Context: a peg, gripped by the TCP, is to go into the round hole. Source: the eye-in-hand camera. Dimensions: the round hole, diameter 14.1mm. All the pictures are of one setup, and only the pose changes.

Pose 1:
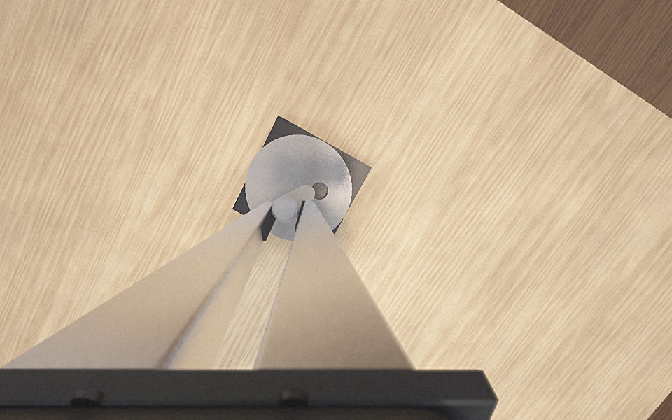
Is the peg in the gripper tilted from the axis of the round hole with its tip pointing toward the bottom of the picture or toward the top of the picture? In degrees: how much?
Up, 2°
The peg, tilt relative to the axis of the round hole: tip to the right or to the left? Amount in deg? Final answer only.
Right, 3°
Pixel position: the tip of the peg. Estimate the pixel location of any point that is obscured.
(306, 193)
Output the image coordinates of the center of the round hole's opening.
(319, 190)
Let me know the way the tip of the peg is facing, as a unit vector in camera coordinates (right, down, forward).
[0.05, -0.19, 0.98]

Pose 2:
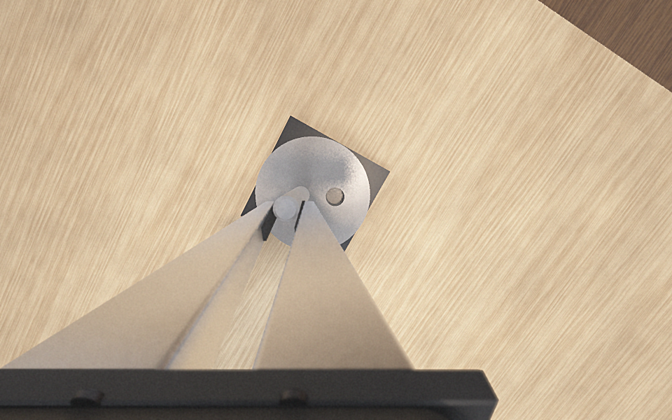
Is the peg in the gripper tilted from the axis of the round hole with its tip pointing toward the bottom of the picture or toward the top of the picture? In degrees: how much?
Up, 1°
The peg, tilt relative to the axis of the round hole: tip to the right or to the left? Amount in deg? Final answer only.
Left, 1°
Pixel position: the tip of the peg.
(301, 194)
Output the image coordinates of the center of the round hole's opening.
(335, 196)
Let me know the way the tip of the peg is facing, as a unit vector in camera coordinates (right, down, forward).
[-0.02, -0.17, 0.99]

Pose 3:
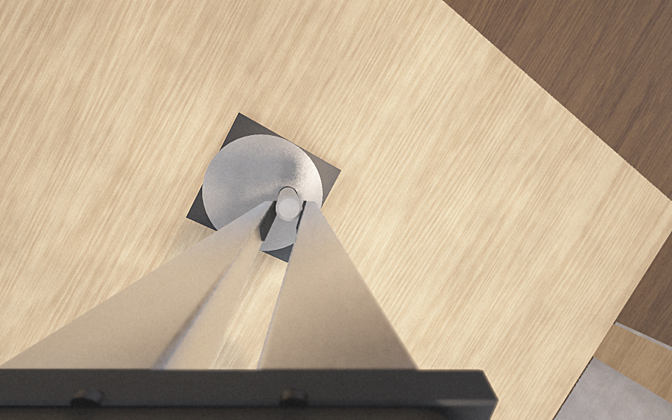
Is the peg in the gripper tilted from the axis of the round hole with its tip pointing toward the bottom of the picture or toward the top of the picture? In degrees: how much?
0°
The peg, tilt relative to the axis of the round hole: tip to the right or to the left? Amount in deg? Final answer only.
0°
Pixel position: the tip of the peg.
(287, 195)
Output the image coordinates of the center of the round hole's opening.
(288, 195)
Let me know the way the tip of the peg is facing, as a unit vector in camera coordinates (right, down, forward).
[-0.18, -0.15, 0.97]

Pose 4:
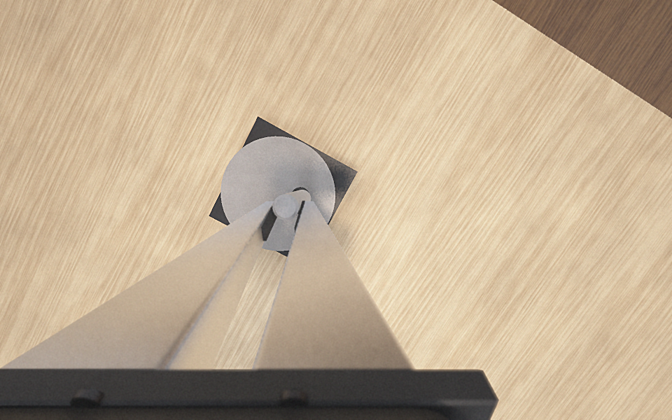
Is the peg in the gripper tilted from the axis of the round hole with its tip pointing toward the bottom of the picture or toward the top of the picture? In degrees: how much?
0°
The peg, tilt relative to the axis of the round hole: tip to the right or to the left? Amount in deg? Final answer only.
0°
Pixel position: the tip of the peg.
(302, 198)
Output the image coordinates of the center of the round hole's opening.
(300, 196)
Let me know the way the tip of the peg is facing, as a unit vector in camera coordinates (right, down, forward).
[0.00, -0.12, 0.99]

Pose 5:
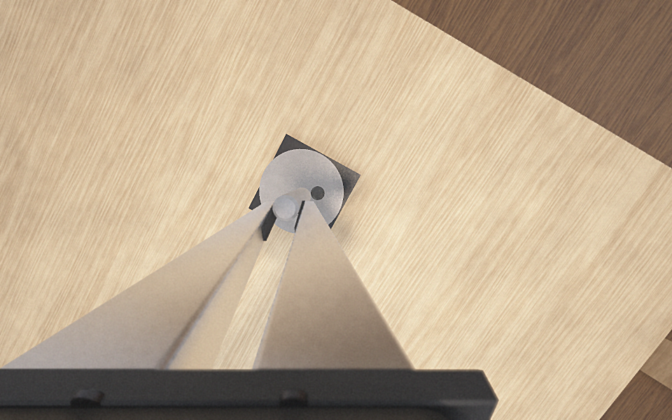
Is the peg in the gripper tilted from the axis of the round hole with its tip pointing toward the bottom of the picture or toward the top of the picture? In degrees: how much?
Up, 3°
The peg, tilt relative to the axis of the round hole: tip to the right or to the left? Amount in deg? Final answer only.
Left, 2°
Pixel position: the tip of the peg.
(302, 196)
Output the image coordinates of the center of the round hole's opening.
(317, 193)
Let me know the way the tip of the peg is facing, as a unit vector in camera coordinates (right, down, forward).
[0.00, -0.15, 0.99]

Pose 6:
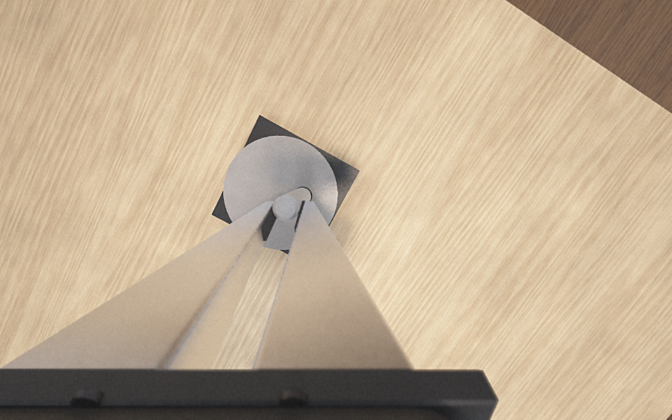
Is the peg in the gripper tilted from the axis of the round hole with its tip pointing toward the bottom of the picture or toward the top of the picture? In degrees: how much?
0°
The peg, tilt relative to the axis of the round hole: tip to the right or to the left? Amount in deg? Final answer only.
0°
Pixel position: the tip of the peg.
(302, 196)
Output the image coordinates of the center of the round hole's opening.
(302, 195)
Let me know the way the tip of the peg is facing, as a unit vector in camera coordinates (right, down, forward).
[0.00, -0.15, 0.99]

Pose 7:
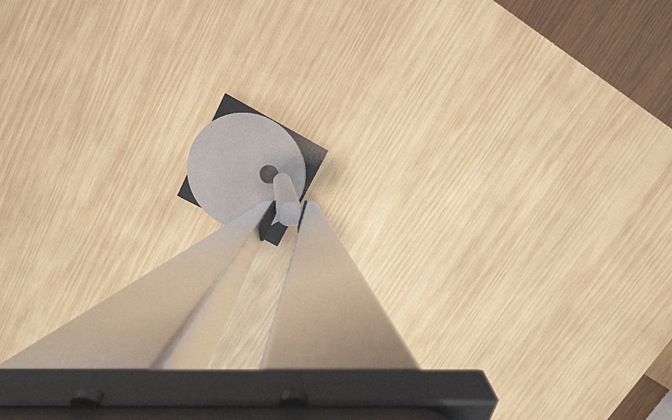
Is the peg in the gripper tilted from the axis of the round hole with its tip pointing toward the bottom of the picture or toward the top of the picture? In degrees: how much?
Up, 12°
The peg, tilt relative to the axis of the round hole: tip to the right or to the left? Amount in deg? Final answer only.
Left, 12°
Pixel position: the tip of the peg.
(282, 181)
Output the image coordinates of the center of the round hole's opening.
(269, 174)
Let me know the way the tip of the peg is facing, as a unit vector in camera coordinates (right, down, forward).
[-0.24, -0.35, 0.91]
